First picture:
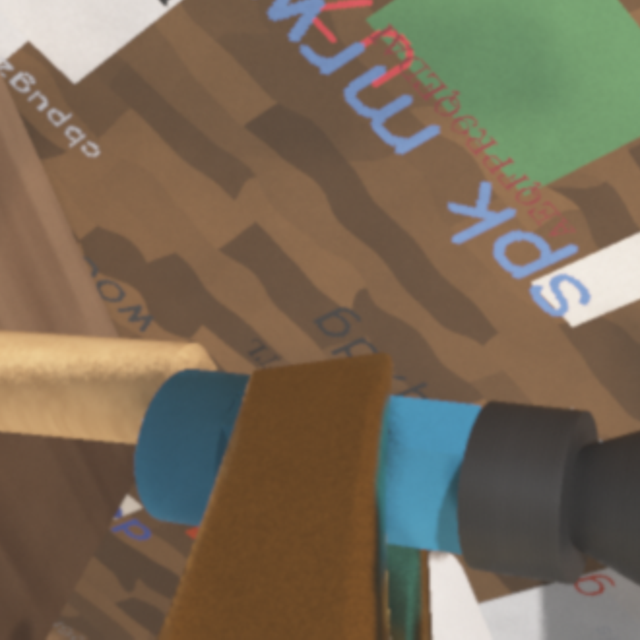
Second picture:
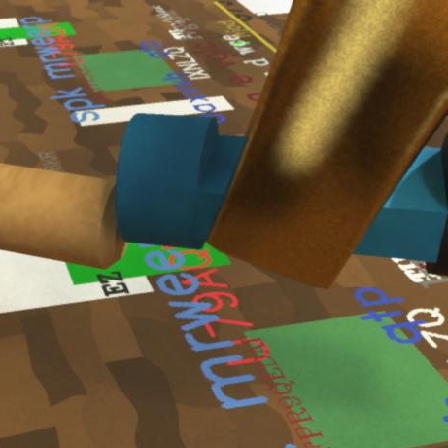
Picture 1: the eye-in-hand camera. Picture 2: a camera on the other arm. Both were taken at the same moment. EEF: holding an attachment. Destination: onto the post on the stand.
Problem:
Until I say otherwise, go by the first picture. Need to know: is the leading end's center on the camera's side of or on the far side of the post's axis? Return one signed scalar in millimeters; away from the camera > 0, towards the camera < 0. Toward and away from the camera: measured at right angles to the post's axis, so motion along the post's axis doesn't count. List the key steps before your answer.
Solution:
The first picture: leading end at (178, 443), post at (201, 396)
The second picture: leading end at (131, 178), post at (124, 227)
Let g be the gap along the axis, d the offset away from the first picture's camera, and s the offset downward in the first picture
s ≈ 6.4 mm
In the first picture it looks -2.2 mm out along the axis: 0.88 g + 0.47 d - 0.01 s = -2.2
In the second picture it looks -7.7 mm across the axis (down is positive): 0.95 d - 0.32 s = -7.7
Solving: g = 0.8 mm, d = -5.9 mm
So: -5.9
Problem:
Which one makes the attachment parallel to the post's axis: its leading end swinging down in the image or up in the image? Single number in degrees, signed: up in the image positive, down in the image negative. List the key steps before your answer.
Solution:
Leading end at (178, 443)
50 mm back along its center line: (538, 490)
If it were straight, that would be at (545, 476)
The difference has a component of 13.5 px down in the image
At about 8.69 px/mm, that's 13.5 / 8.69 = 1.6 mm
Its rear end leans asin(1.6 / 50) = 2° that way, so its leading end points up in the image
So: -2
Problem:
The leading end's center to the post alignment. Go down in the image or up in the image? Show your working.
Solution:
Leading end at (178, 443), post at (201, 396)
Gap along the axis ≈ 0.7 mm
Pushed straight on, it lands at (173, 442)
Its miss has a component of 48.8 px down in the image
Scale that way ≈ 7.6 px/mm
Offset = 48.8 / 7.6 = 6.4 mm
So: Up
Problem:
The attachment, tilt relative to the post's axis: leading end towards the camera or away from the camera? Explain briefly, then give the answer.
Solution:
If it were straight, the attachment would be seen about 61° from end-on
It's seen about 58° from end-on
Its rear end leans 61 - 58 = 3° towards the camera, so its leading end points away from the camera
So: Away
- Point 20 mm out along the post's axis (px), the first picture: (334, 406)
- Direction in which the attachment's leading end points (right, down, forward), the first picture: [-0.94, -0.02, 0.33]
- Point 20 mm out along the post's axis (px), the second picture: (250, 249)
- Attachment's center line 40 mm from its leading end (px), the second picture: (412, 200)
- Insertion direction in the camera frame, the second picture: [-0.94, -0.19, 0.30]
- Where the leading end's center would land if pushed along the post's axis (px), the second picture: (127, 177)
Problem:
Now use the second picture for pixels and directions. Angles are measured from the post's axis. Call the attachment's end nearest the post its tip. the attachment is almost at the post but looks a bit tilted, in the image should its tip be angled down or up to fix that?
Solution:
its tip should be angled up.
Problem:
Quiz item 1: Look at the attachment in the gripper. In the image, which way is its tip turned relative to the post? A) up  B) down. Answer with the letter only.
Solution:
B
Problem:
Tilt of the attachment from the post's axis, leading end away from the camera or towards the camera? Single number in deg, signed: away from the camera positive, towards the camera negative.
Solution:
0
